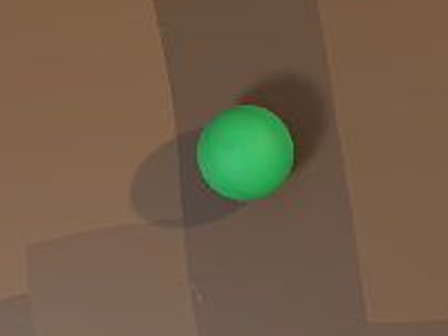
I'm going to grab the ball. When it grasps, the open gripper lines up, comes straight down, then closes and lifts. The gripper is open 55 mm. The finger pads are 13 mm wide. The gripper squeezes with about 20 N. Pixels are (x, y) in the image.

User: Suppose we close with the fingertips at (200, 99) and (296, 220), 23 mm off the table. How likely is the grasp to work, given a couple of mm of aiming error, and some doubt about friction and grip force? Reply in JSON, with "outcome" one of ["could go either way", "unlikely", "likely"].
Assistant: {"outcome": "could go either way"}
